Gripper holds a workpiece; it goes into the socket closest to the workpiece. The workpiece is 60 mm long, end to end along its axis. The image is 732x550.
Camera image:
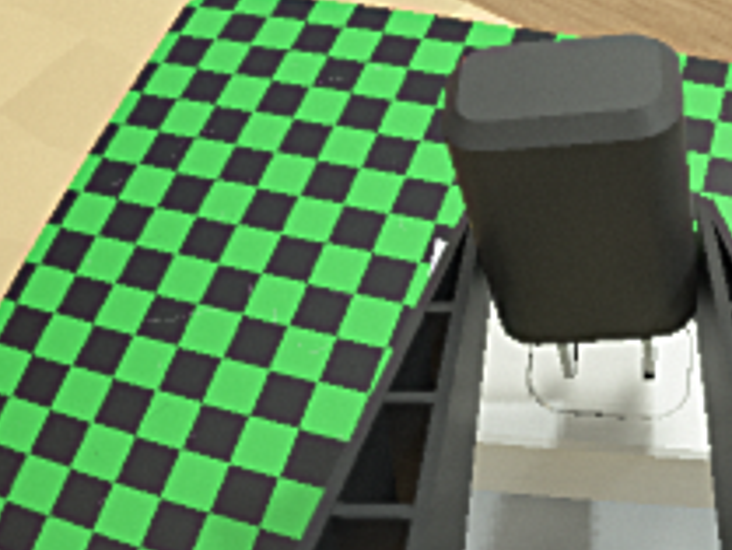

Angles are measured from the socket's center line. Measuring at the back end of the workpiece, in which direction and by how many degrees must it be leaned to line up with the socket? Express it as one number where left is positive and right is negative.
-6°
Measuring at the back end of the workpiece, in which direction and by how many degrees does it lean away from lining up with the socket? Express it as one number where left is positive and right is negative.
+6°
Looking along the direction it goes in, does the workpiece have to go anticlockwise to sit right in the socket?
No
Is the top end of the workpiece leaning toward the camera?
No
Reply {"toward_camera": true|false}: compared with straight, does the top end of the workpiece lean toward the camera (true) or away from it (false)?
{"toward_camera": false}
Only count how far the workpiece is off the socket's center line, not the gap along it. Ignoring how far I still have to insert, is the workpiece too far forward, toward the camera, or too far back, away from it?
It's too far forward.
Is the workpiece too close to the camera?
Yes.
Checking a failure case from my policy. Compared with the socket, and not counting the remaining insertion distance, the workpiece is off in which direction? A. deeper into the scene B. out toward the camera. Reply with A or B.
B
